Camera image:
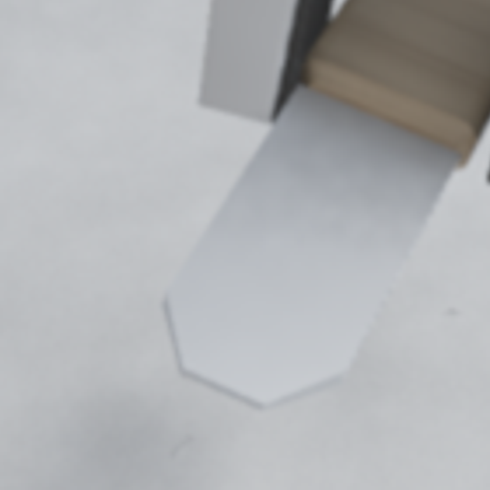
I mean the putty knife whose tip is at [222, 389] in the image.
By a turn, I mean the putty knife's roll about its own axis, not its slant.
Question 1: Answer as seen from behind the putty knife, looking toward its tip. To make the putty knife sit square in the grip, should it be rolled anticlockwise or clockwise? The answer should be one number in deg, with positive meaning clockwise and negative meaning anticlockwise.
4

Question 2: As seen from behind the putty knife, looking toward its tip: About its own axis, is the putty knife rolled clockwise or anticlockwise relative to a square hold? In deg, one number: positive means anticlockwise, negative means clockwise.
4

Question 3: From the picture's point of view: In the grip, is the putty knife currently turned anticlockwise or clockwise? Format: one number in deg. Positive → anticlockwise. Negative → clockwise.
-4
